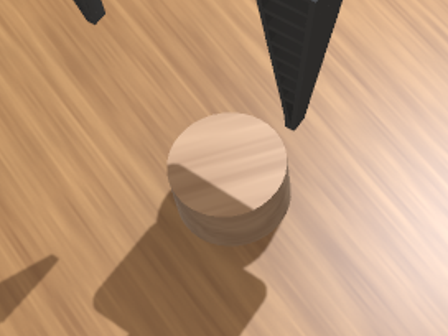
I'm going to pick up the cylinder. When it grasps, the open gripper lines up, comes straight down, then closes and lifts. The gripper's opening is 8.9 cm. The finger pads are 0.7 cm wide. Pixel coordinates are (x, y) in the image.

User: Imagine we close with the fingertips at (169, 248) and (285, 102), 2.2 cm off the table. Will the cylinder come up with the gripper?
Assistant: Yes.
